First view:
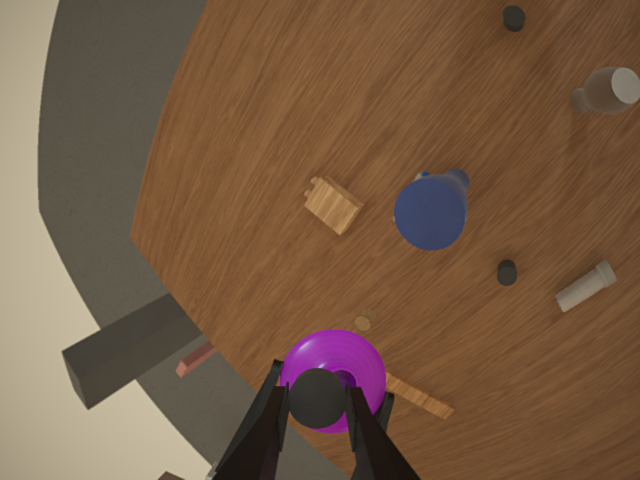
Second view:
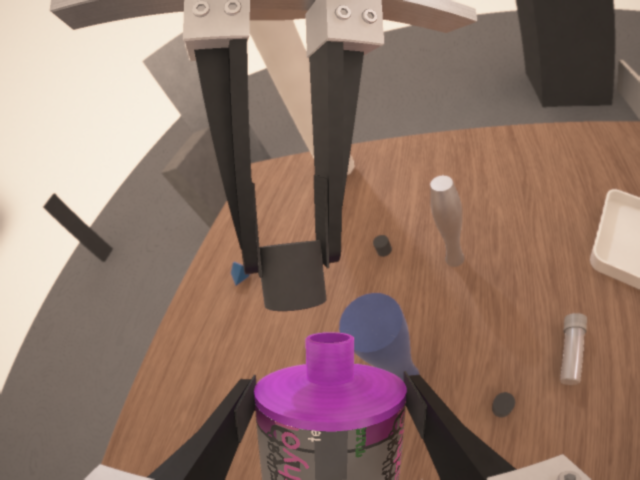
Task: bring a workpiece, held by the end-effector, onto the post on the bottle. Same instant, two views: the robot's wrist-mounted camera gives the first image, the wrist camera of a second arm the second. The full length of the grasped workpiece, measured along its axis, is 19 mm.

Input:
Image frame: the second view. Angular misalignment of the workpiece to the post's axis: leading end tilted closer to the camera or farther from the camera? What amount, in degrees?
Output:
farther, 4°
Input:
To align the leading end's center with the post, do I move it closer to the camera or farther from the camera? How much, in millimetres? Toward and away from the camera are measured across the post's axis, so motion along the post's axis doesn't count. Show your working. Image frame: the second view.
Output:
Leading end at [295, 303], post at [329, 337]
Gap along the axis ≈ 12.6 mm
Pushed straight on, it lands at [296, 341]
Its miss has a component of 3.5 px closer to the camera
Scale that way ≈ 0.76 px/mm
Offset = 3.5 / 0.76 = 4.6 mm
Final answer: farther, 4.6 mm
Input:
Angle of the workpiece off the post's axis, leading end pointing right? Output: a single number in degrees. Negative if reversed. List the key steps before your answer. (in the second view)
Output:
Leading end at [295, 303]
10 mm back along its center line: [291, 272]
If it were straight, that would be at [295, 272]
The difference has a component of 3.1 px left
At about 3.17 px/mm, that's 3.1 / 3.17 = 1.0 mm
Its rear end leans asin(1.0 / 10) = 6° that way, so its leading end points right
Final answer: 6
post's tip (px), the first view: [341, 385]
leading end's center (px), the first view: [317, 392]
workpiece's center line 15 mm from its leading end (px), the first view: [317, 398]
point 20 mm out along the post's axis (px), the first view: [351, 389]
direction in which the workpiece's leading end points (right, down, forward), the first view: [-0.01, 0.30, 0.95]
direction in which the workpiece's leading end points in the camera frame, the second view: [0.11, 0.99, 0.03]
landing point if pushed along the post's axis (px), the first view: [314, 389]
